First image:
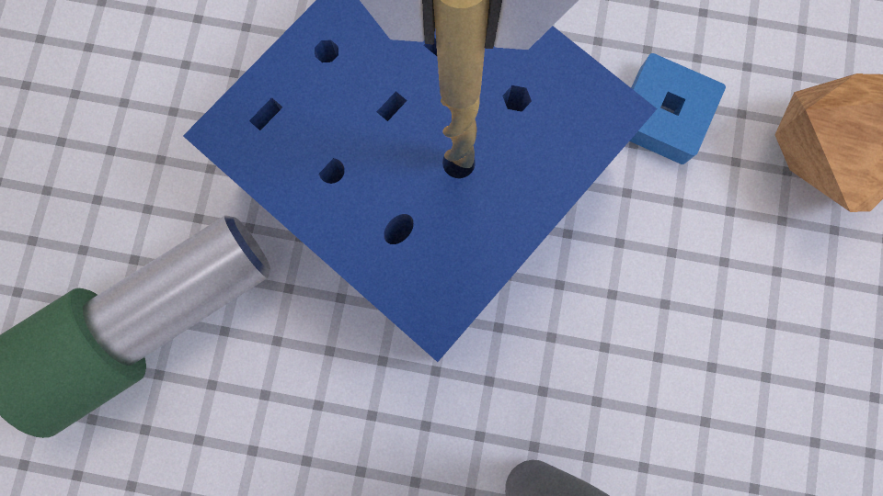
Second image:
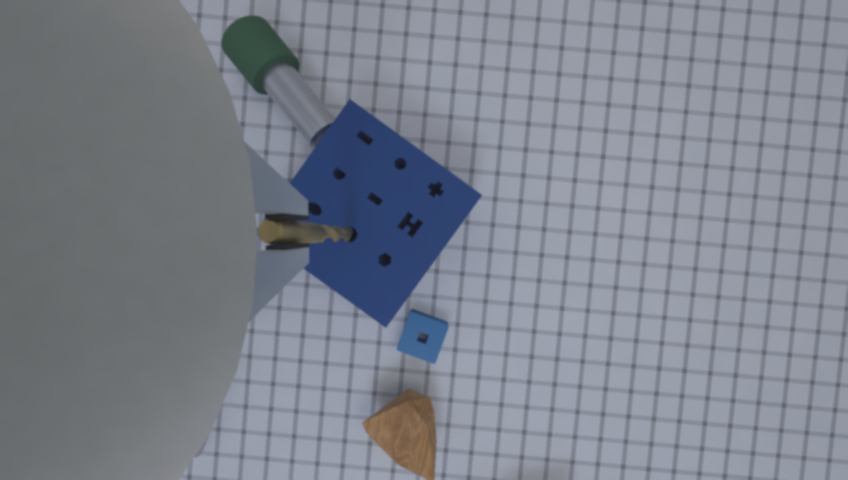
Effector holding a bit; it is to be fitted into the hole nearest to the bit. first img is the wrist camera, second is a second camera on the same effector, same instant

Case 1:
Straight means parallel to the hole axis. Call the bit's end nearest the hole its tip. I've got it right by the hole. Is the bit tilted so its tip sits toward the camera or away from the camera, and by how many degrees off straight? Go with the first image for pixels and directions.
Tip away from the camera, 2°
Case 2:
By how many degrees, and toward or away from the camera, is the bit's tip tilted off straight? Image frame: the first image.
2 degrees, away from the camera.
